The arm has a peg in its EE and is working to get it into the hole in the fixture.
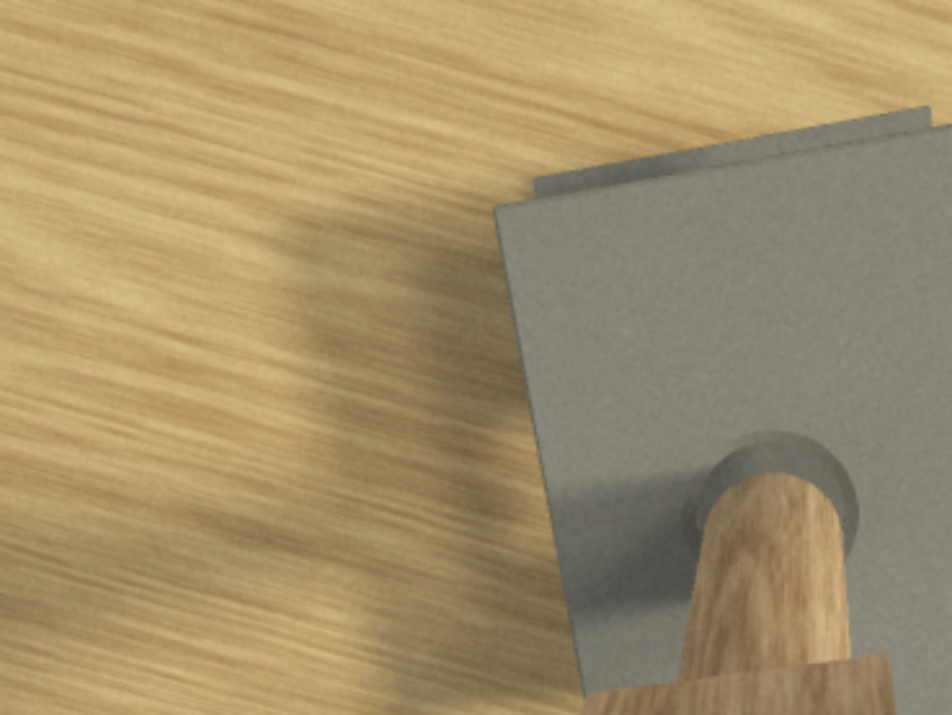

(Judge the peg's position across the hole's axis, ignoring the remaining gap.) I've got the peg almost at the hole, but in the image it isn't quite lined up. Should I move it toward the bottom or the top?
top
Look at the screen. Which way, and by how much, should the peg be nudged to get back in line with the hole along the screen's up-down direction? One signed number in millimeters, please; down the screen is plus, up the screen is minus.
-0.6 mm
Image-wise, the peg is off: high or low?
Low
